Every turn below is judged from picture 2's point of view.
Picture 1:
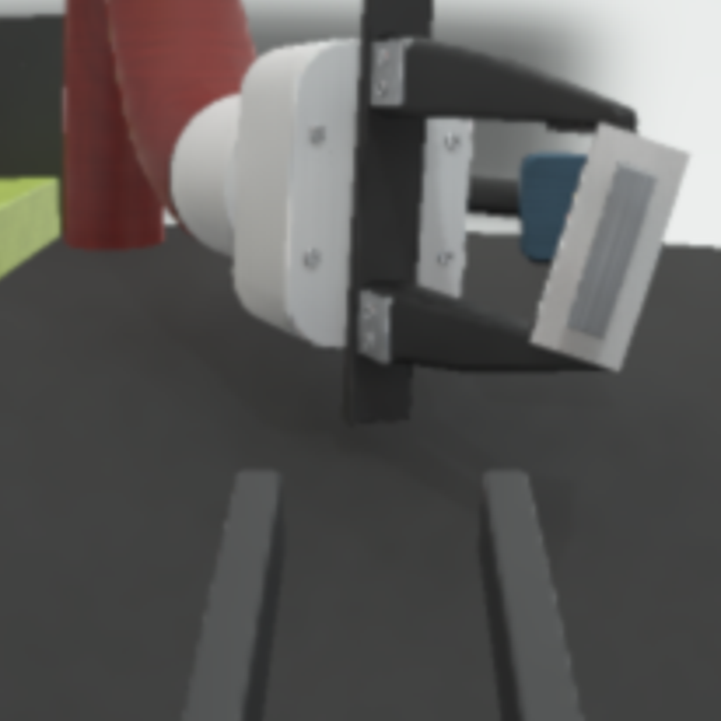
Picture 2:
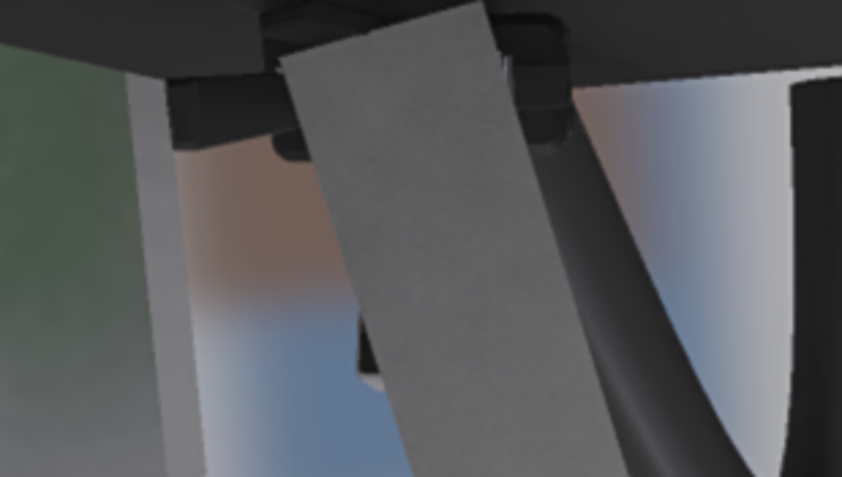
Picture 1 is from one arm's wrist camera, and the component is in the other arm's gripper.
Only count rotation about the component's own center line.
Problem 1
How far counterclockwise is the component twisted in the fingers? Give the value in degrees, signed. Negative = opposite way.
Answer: +13
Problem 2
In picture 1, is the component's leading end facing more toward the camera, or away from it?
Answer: toward
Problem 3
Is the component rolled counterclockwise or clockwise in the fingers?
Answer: counterclockwise
